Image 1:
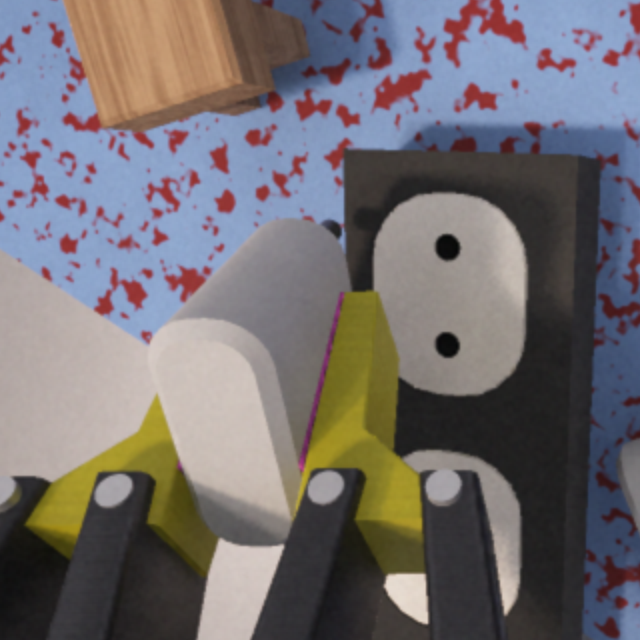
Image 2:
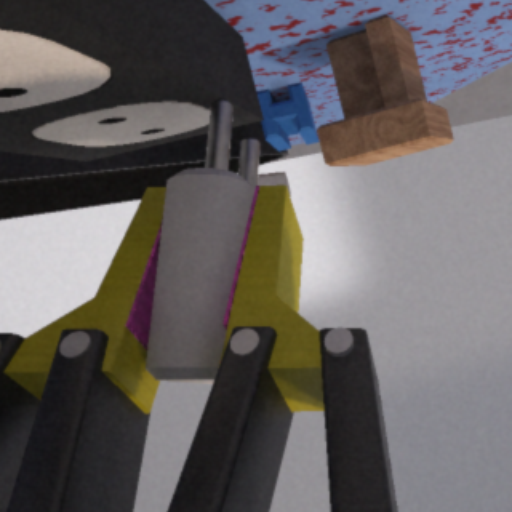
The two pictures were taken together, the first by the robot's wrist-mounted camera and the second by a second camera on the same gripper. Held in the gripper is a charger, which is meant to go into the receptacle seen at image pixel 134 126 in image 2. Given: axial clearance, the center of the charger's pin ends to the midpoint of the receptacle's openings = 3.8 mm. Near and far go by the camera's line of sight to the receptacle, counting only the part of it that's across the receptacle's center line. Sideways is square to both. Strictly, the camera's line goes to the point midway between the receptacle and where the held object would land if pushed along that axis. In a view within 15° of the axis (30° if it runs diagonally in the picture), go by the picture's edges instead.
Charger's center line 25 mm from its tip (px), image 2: (228, 232)
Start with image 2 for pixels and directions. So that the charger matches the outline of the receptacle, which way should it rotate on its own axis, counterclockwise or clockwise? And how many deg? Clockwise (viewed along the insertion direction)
0.9° clockwise
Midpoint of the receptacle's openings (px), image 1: (447, 296)
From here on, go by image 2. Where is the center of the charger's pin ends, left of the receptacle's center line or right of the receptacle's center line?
Right
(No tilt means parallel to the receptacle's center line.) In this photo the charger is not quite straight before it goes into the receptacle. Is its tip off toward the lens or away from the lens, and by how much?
Away from the lens, 13.8°
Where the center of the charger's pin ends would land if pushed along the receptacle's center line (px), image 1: (349, 273)
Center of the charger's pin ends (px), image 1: (339, 275)
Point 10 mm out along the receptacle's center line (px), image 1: (426, 303)
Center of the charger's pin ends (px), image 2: (237, 123)
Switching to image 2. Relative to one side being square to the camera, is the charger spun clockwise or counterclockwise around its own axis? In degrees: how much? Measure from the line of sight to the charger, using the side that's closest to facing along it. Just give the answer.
20.1° counterclockwise
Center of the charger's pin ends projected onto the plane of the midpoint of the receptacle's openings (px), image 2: (233, 106)
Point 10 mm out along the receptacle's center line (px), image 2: (146, 171)
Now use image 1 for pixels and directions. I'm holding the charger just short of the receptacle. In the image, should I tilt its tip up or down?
Down
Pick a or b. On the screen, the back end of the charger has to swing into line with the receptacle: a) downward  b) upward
b
